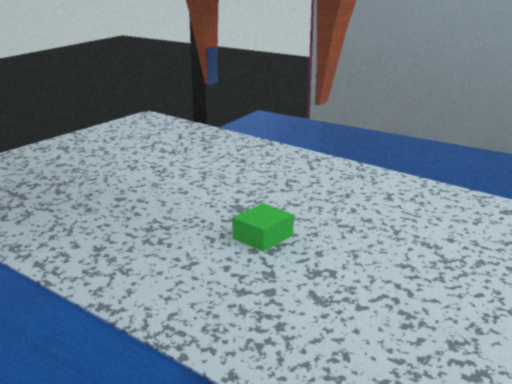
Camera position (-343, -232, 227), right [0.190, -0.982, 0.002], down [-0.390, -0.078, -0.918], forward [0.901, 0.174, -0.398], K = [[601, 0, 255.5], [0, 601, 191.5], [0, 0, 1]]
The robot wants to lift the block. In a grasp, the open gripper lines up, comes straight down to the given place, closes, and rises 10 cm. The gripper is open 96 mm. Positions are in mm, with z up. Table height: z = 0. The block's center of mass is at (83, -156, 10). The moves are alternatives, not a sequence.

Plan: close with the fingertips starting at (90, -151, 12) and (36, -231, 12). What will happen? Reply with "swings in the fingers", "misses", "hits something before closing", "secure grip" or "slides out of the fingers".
hits something before closing

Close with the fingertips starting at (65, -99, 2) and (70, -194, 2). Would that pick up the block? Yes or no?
No

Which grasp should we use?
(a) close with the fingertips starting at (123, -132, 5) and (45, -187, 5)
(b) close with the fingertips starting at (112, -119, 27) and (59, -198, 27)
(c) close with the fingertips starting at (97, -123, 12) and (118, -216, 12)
(a)

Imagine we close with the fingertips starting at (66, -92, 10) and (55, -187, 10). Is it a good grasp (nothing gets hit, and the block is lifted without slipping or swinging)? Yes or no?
No

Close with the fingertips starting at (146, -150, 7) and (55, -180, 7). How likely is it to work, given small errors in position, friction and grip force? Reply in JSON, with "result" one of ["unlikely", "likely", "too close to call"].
{"result": "unlikely"}

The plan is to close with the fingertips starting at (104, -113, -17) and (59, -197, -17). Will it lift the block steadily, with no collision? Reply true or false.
false
